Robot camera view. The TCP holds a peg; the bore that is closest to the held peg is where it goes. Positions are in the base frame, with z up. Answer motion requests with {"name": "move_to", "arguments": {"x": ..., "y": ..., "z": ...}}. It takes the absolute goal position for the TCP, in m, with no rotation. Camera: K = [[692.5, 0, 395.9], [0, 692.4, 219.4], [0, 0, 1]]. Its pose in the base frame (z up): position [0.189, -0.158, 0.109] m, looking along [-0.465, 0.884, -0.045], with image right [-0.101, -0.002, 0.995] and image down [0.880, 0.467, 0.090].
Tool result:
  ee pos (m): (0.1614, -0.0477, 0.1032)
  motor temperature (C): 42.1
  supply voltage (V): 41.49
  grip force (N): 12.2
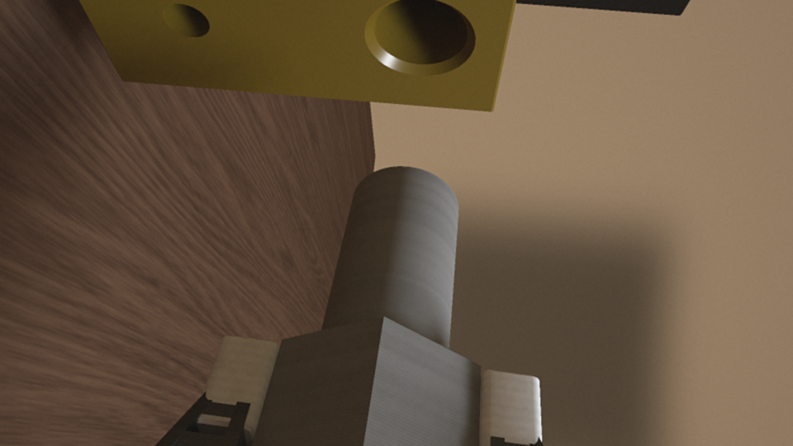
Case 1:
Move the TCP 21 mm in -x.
{"name": "move_to", "arguments": {"x": 0.1404, "y": -0.0477, "z": 0.1032}}
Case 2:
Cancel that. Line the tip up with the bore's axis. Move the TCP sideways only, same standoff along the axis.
{"name": "move_to", "arguments": {"x": 0.1614, "y": -0.0486, "z": 0.1023}}
